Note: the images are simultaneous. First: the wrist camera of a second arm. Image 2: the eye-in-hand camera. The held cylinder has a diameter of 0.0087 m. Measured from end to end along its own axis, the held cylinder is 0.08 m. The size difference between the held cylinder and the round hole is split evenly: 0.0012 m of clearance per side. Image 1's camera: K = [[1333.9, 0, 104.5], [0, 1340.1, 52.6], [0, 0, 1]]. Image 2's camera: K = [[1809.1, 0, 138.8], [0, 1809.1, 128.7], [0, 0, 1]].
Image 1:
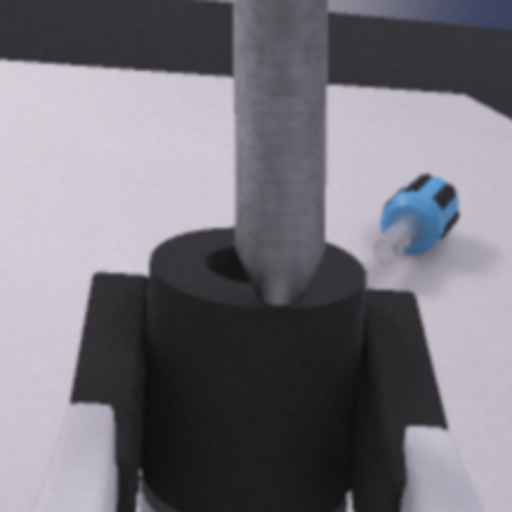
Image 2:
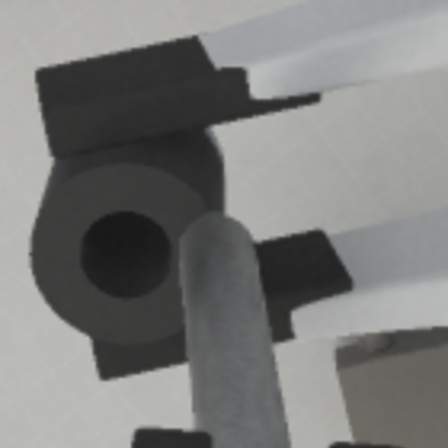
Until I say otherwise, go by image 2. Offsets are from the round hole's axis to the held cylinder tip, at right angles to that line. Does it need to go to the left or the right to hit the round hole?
left

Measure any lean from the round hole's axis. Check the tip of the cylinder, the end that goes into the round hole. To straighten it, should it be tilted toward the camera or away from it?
Away from it

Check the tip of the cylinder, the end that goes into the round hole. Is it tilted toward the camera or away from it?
Toward the camera

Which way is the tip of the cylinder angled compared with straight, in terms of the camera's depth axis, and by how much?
Toward the camera, 2°

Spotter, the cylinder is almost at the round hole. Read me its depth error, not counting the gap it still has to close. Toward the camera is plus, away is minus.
+5 mm

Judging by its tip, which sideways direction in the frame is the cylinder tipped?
Left

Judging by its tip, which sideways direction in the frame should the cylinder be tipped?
Right

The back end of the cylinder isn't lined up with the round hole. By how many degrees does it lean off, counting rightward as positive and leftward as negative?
+4°
